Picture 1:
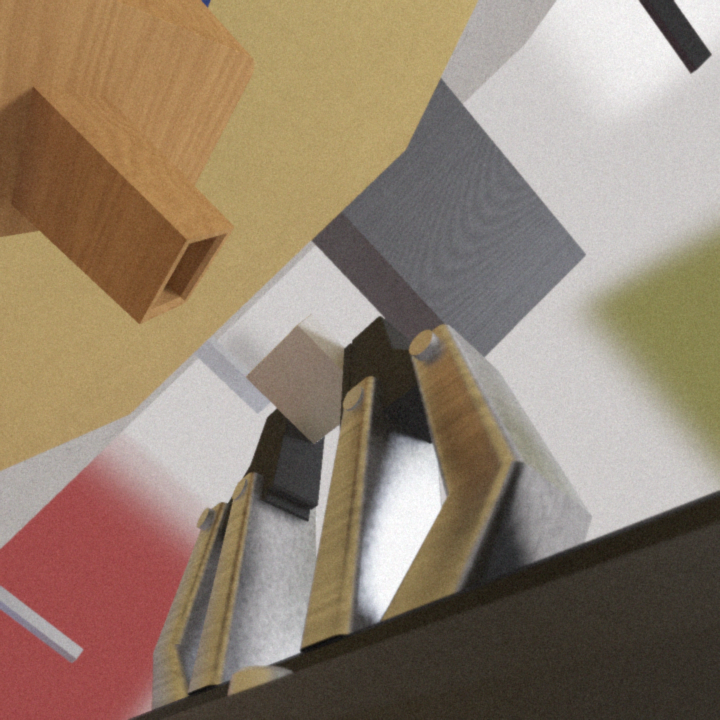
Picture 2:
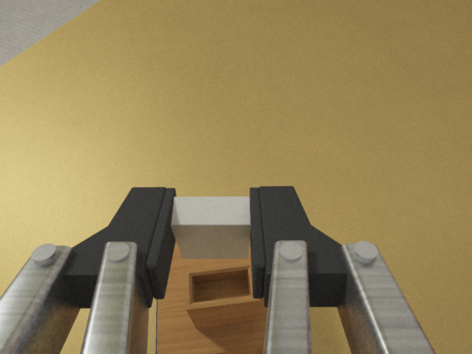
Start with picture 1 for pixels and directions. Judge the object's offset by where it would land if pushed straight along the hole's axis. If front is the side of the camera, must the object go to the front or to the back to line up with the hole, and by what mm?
To the front, 3.4 mm.
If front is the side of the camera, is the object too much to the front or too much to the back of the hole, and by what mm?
Too much to the back, 3.4 mm.
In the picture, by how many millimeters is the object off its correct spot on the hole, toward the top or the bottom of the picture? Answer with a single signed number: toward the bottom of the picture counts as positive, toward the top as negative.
-3.3 mm
